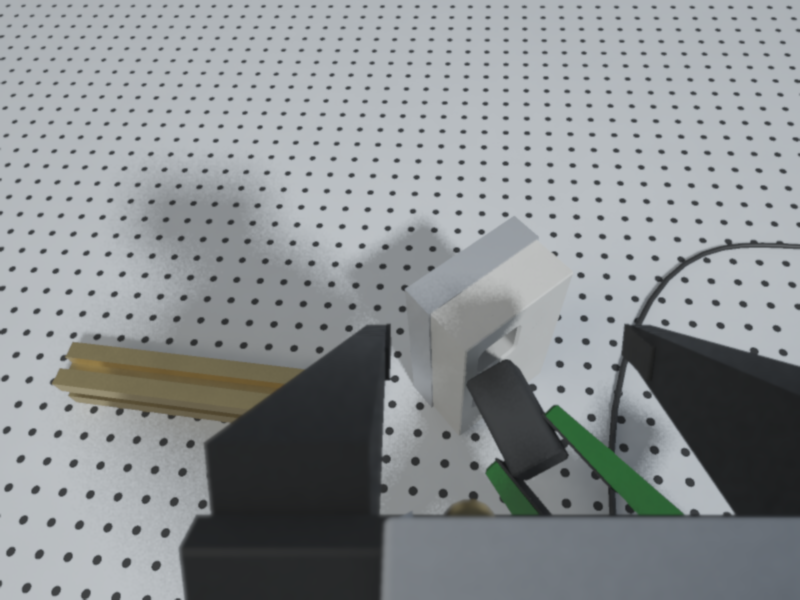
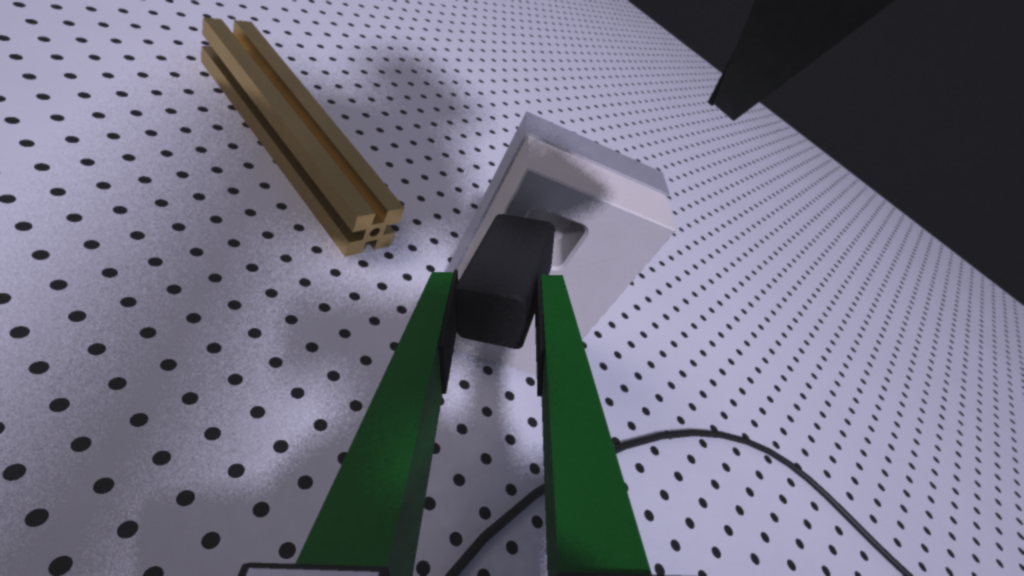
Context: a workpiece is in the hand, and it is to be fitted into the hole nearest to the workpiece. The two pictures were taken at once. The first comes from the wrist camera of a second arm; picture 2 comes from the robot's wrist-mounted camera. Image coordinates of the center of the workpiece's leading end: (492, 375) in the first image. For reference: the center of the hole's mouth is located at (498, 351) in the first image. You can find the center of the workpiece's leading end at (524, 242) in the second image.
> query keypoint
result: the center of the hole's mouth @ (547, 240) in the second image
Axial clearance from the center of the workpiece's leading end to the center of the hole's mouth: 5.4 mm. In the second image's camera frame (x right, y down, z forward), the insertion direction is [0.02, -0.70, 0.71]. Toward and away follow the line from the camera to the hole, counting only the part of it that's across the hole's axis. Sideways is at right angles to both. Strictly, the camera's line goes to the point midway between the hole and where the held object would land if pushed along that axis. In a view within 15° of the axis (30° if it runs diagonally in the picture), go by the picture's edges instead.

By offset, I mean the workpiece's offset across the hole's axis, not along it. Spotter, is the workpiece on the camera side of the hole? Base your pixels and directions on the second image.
Yes
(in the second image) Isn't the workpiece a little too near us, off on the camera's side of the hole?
Yes
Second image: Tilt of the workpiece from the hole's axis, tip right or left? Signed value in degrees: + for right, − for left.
13.6
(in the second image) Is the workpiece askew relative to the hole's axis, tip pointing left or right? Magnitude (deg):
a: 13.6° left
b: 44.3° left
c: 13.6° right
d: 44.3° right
c
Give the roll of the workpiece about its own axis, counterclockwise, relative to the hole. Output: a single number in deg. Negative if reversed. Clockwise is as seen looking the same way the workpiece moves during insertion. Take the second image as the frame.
23.8
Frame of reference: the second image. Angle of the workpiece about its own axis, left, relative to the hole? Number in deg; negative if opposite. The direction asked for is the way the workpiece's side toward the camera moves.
23.8
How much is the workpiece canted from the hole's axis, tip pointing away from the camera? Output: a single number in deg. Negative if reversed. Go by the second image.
6.5
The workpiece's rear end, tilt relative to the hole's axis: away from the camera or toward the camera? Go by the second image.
toward
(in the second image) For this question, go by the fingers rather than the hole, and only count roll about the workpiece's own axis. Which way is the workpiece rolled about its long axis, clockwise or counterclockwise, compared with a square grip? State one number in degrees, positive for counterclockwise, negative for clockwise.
-0.7
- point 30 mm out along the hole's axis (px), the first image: (563, 418)
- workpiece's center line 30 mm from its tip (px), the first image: (537, 458)
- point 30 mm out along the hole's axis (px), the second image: (550, 318)
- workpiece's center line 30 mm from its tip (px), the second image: (492, 311)
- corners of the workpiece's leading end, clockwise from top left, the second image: (497, 214), (553, 223), (548, 269), (497, 260)
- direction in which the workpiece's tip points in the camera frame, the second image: [0.26, -0.60, 0.76]
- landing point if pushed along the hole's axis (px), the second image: (524, 230)
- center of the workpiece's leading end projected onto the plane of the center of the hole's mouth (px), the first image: (481, 363)
